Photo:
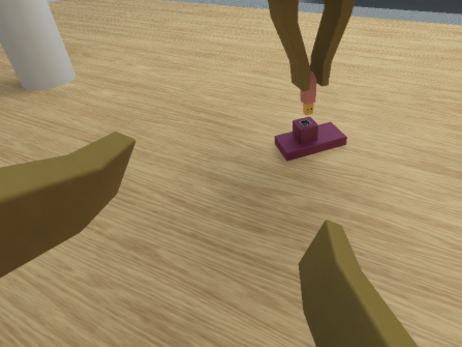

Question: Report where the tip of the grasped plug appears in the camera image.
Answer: (307, 113)
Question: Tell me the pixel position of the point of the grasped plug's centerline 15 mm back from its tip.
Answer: (307, 98)
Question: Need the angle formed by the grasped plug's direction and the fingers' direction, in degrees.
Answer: 1
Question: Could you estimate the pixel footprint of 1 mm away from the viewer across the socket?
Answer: 0.6
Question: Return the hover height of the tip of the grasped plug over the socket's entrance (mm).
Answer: 10.9
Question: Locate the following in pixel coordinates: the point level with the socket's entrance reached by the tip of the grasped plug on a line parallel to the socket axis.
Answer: (307, 123)
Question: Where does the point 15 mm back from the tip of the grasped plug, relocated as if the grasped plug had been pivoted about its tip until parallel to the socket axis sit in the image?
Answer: (307, 98)
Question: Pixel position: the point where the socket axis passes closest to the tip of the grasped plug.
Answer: (305, 112)
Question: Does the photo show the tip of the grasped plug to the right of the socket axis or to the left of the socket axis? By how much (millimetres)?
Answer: 1.8 mm right
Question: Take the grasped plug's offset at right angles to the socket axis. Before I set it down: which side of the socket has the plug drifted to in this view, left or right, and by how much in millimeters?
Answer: Right, 1.8 millimeters
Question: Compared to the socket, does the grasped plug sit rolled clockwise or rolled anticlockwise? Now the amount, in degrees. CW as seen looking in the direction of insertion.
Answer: Unclear from this view: somewhere between 22° clockwise and 33° anticlockwise. A closer look or another angle would help.
